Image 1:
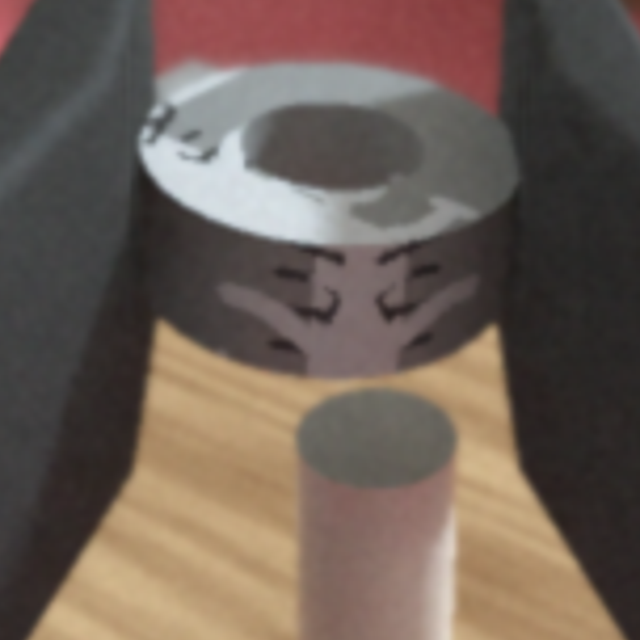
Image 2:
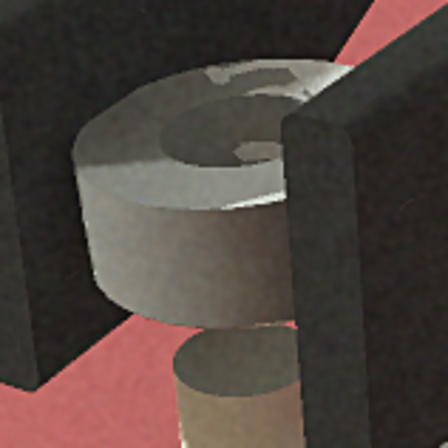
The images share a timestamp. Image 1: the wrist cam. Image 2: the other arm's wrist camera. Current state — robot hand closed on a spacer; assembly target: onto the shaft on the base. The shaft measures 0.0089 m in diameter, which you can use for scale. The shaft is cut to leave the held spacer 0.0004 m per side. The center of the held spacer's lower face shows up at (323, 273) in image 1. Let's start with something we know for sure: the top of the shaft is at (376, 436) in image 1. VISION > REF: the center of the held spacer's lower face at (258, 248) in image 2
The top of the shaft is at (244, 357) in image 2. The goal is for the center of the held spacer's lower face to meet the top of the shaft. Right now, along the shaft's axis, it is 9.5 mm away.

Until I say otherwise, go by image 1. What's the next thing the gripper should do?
Swing the spacer's top 4° left, pivoting on its lower end. Move the spacer 3.0 mm right and 1.4 mm toward the camera. Then slide it straight on.
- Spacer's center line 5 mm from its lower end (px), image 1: (329, 192)
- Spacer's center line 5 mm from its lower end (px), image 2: (247, 173)
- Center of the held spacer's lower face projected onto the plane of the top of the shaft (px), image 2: (269, 381)
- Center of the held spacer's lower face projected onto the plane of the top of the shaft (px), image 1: (322, 420)
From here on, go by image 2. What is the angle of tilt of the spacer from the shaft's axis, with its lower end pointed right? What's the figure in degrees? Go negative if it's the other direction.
3
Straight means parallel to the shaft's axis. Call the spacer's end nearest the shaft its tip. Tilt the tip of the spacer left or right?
Left
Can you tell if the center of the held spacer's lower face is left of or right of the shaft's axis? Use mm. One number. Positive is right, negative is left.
1.4
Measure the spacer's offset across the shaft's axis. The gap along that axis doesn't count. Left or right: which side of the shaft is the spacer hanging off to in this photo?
right
